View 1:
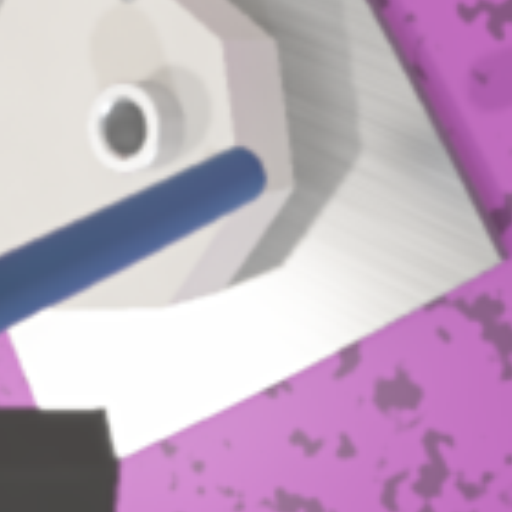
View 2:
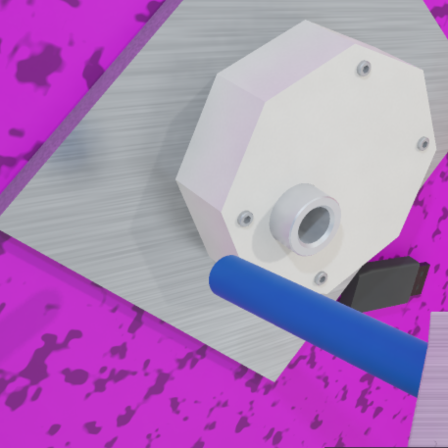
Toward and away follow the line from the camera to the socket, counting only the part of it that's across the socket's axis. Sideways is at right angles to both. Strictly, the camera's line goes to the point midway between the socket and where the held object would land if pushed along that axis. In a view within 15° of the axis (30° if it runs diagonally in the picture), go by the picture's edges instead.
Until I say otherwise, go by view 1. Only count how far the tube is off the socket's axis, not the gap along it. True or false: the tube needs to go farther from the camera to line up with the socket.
True
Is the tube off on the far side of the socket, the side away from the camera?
No
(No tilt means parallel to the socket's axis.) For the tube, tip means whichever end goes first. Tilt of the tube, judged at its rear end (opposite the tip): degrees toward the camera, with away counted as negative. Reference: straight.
-4°
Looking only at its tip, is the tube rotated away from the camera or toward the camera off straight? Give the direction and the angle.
Toward the camera, 4°
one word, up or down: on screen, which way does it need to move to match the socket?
up
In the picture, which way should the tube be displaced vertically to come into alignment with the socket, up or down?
Up
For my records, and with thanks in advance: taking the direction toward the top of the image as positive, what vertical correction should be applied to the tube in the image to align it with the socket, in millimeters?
+12.2 mm
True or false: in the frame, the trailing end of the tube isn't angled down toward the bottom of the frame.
False
